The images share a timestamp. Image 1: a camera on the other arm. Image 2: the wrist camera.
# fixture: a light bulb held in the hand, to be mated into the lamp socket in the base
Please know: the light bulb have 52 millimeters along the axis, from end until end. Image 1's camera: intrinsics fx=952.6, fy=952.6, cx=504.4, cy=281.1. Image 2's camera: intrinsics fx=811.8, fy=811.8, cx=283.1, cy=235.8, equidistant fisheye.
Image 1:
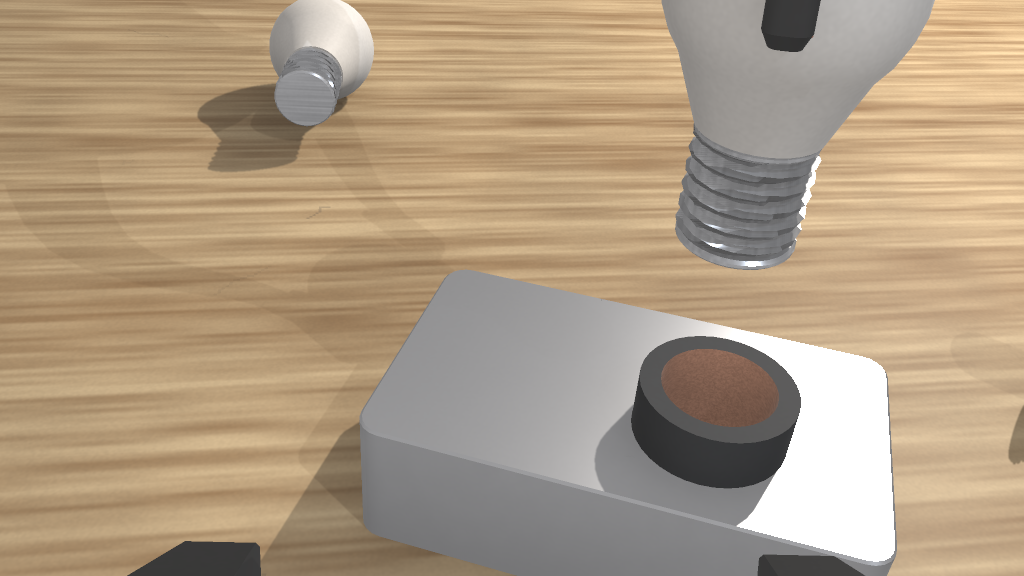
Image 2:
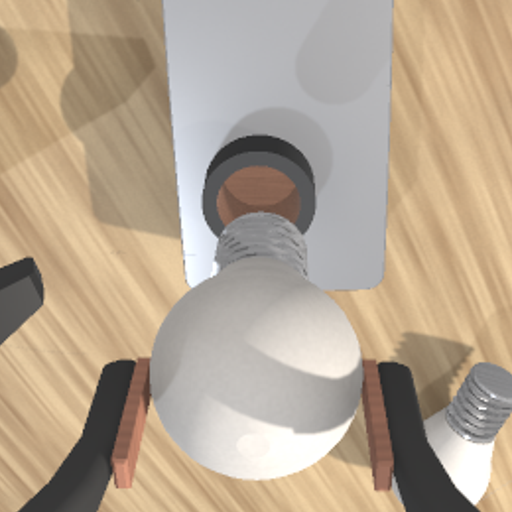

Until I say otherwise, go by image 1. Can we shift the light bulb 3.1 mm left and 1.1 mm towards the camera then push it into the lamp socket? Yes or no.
No. That move goes the wrong way. Shift the light bulb 3.1 mm right and 1.1 mm towards the camera. Then guide it straight in.
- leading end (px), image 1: [733, 238]
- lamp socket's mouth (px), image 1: [719, 386]
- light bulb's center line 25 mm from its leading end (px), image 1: [773, 68]
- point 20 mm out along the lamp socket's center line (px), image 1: [746, 278]
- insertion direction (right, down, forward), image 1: [-0.06, 0.82, 0.57]
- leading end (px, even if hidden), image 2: [261, 250]
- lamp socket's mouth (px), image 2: [258, 204]
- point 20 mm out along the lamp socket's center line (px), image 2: [256, 250]
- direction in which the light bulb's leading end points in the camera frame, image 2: [0.00, -0.48, 0.88]
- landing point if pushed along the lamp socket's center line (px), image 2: [263, 191]
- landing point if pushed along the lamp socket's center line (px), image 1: [700, 376]
